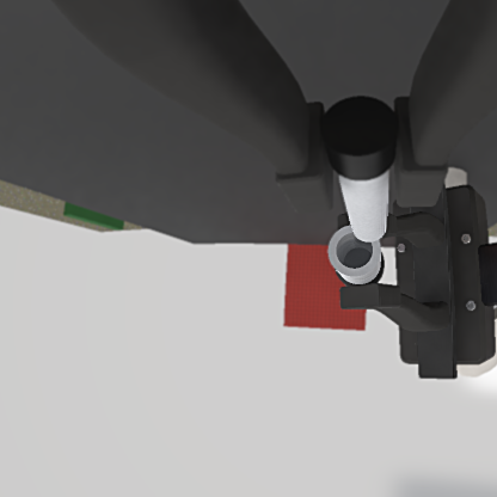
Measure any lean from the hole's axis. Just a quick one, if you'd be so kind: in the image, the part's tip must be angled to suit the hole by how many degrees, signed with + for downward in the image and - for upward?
-4°
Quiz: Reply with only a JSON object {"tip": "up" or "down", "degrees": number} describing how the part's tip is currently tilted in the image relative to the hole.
{"tip": "down", "degrees": 4}
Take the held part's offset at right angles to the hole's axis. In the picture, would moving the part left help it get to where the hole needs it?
Yes
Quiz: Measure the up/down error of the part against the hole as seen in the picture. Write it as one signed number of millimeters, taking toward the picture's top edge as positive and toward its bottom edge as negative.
+7 mm
